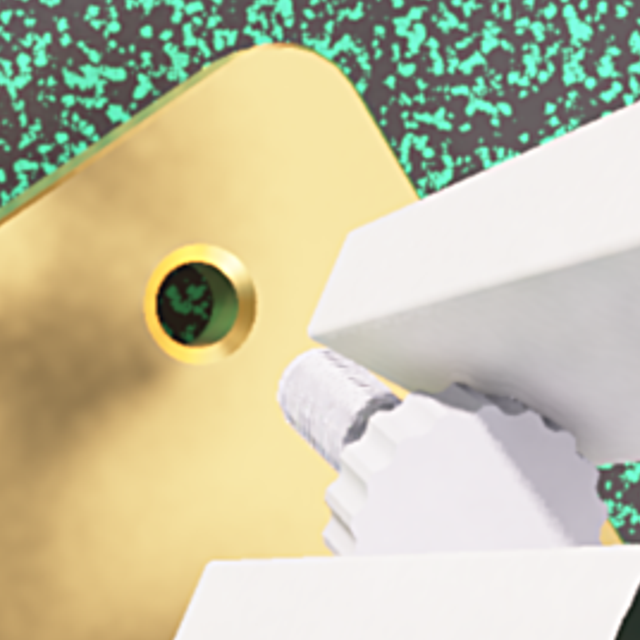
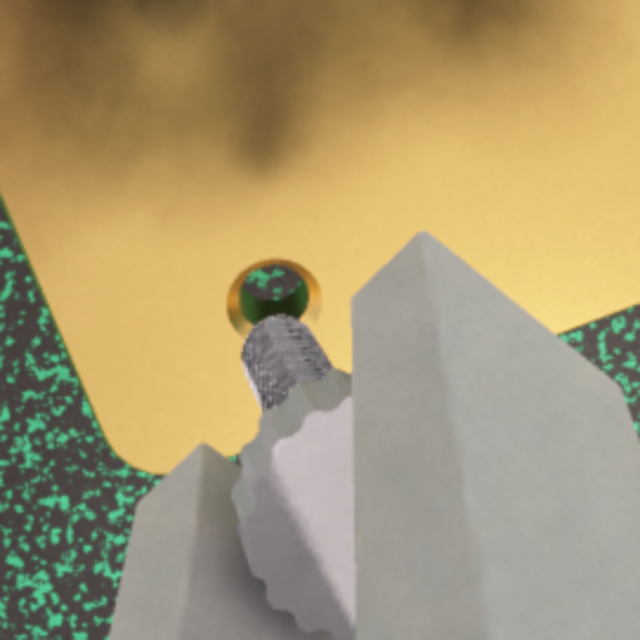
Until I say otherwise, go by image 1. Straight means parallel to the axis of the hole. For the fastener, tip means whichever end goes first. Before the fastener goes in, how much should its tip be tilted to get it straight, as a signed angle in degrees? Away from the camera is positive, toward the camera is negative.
-3°

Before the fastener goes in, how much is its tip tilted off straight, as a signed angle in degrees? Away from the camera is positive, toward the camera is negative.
+3°

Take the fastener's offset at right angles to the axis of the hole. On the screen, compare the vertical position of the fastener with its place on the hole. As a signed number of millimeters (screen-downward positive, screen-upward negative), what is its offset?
+5 mm

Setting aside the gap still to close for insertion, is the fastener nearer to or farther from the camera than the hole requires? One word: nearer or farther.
farther

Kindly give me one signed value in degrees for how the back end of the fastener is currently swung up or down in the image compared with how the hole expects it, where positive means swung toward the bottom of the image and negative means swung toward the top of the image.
+12°
